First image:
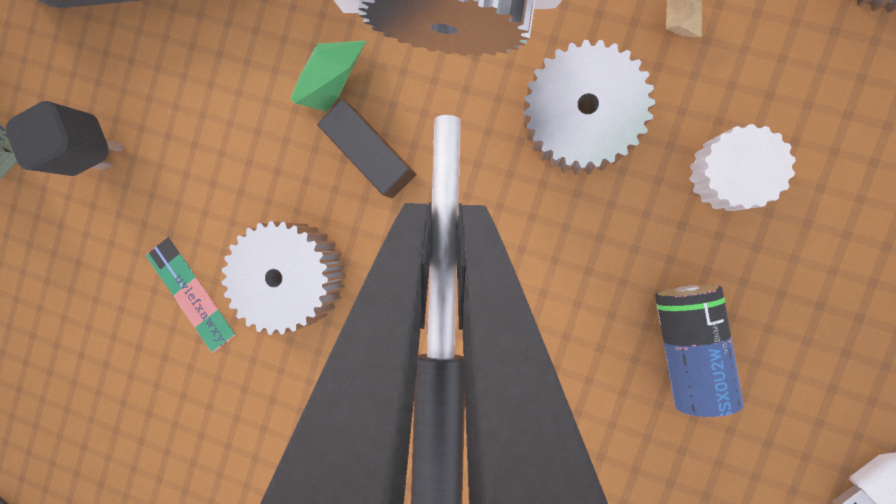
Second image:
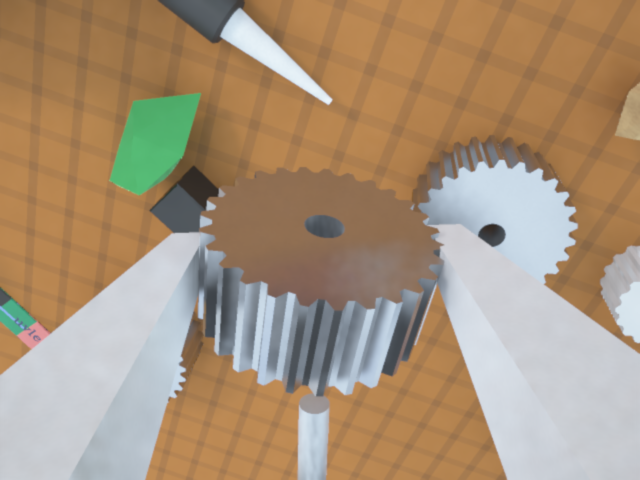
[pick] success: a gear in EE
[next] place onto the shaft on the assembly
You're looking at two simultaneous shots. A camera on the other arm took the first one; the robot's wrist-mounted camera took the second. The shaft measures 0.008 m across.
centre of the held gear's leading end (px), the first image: [444, 29]
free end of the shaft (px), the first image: [447, 119]
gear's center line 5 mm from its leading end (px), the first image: [446, 12]
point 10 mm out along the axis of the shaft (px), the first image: [448, 87]
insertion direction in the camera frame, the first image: [-0.03, 1.00, -0.08]
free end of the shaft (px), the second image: [314, 403]
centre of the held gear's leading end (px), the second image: [309, 307]
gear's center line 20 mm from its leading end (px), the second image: [322, 239]
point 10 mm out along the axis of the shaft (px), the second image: [315, 372]
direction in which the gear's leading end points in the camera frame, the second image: [-0.14, 0.81, 0.57]
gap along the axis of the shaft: 28.8 mm
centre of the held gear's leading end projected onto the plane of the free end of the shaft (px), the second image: [307, 402]
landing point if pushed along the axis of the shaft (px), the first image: [441, 120]
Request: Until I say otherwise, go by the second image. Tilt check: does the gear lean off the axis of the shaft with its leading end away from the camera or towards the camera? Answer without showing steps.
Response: away
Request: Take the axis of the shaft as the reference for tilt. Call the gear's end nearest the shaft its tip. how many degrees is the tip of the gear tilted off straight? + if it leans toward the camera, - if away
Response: -11°
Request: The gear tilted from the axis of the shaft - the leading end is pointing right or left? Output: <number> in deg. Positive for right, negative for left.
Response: -7
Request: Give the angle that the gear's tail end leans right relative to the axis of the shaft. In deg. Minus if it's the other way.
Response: 7
